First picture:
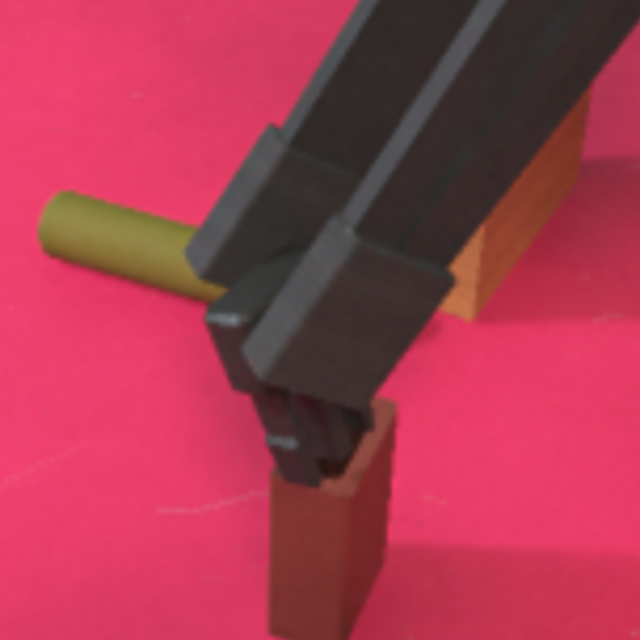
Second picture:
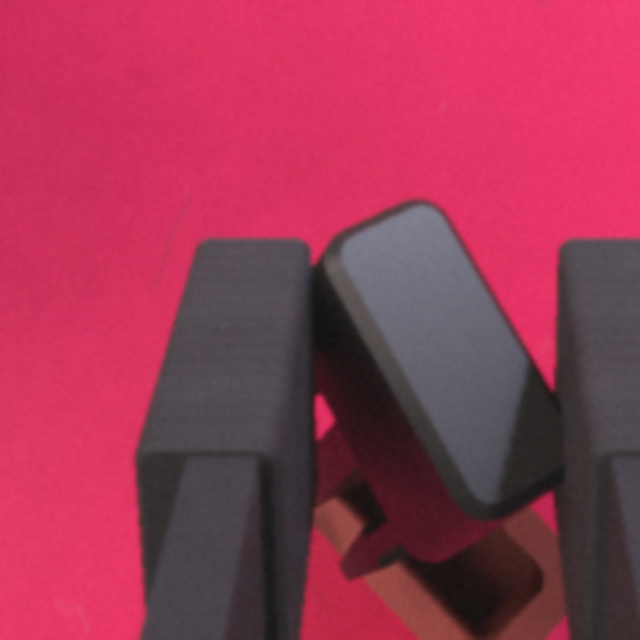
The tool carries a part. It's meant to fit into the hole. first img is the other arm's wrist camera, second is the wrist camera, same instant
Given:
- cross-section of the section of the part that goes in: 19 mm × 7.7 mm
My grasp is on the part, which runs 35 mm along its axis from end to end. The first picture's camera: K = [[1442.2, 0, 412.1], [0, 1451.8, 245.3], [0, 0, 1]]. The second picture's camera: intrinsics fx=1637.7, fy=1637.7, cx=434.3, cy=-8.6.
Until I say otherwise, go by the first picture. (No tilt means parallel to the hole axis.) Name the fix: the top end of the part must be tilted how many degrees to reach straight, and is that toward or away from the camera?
9 degrees toward the camera
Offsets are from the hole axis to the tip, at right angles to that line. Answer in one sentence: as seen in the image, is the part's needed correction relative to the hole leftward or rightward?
Its needed correction is rightward.
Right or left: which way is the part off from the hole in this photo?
It's off to the left.
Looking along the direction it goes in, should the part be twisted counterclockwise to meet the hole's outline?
Yes.
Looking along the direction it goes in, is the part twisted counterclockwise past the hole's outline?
No.
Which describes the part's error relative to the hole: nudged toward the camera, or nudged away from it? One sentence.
It's nudged toward the camera.
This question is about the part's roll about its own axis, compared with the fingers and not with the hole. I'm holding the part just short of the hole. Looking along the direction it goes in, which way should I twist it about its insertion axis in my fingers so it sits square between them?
Clockwise
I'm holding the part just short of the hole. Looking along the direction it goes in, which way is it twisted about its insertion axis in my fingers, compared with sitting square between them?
Counterclockwise
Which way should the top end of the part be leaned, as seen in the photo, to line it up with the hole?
Right
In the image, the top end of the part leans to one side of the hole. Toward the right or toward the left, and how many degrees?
Toward the left, 20°
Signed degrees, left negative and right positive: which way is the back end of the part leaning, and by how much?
-20°
